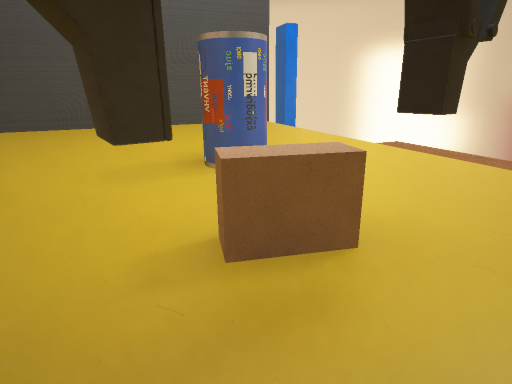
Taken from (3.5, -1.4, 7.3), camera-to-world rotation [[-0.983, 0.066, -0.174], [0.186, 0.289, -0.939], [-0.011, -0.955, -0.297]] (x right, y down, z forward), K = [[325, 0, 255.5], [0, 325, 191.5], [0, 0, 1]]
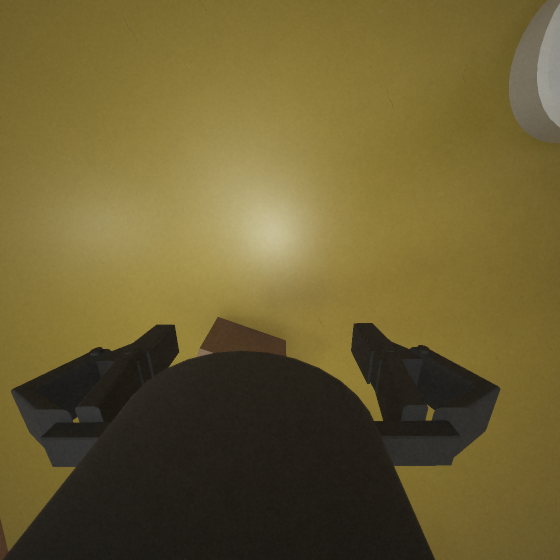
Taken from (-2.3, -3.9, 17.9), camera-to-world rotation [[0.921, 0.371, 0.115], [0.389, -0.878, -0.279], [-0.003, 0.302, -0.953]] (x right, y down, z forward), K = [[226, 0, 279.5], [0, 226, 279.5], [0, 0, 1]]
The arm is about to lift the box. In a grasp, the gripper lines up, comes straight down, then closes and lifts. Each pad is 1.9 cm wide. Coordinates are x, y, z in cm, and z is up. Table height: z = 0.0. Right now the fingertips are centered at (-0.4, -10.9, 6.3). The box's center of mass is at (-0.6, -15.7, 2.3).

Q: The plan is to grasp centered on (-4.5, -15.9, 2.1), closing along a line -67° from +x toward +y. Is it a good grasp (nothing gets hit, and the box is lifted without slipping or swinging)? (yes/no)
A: no
